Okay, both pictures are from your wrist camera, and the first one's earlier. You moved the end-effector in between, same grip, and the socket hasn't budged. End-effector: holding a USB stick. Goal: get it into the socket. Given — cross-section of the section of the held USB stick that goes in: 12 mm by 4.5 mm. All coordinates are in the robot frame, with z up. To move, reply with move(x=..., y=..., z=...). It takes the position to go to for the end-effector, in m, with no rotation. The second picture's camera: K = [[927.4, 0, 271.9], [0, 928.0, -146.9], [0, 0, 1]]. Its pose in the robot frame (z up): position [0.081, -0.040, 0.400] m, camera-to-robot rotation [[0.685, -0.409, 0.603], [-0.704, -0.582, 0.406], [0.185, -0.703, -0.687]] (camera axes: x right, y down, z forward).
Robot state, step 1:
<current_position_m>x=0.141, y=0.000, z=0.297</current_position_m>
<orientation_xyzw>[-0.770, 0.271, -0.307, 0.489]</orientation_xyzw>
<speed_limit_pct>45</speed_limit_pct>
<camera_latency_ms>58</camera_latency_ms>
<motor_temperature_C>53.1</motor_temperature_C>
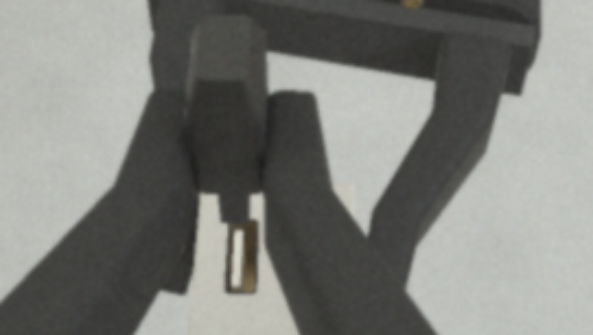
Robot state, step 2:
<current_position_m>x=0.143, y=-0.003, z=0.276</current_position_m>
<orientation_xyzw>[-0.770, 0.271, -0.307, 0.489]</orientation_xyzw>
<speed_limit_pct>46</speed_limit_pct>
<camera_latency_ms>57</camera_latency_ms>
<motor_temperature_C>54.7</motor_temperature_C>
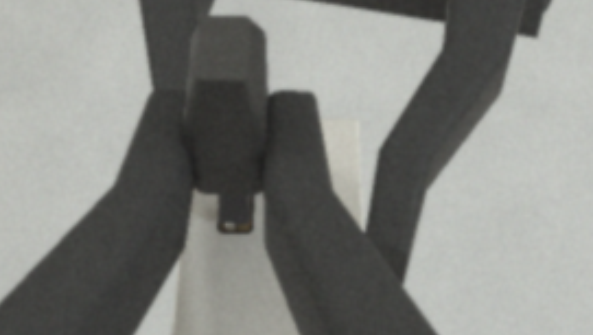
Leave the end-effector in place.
move(x=0.143, y=-0.003, z=0.276)
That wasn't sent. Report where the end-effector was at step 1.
x=0.141, y=0.000, z=0.297
